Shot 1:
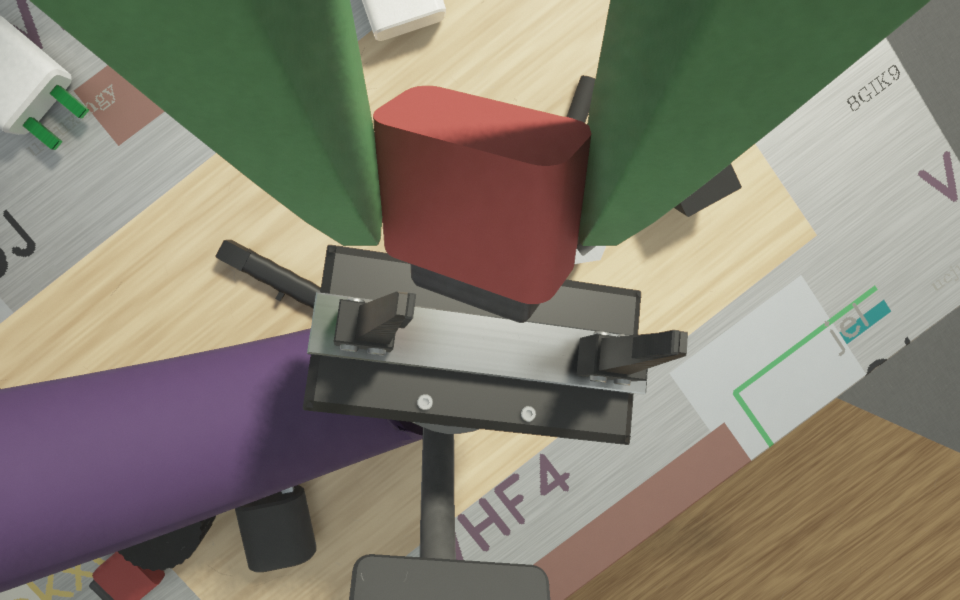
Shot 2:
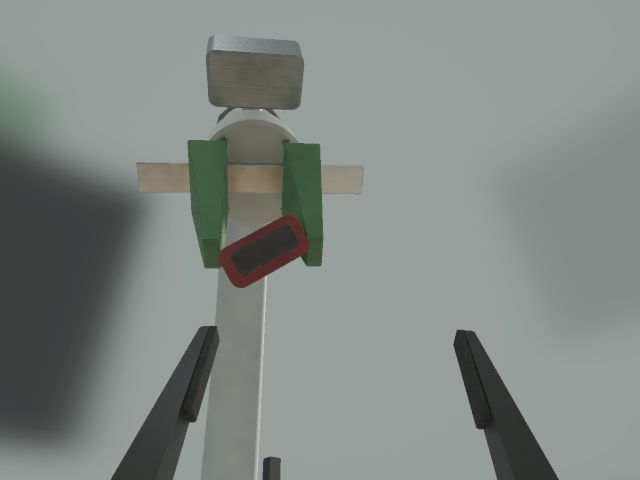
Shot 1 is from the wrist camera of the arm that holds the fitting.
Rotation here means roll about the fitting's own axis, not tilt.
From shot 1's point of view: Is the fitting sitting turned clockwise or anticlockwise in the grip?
Clockwise
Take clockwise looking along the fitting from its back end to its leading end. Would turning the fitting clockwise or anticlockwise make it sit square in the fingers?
Anticlockwise
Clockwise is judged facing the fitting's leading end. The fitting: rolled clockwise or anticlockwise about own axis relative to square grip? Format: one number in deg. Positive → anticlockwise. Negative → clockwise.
+28
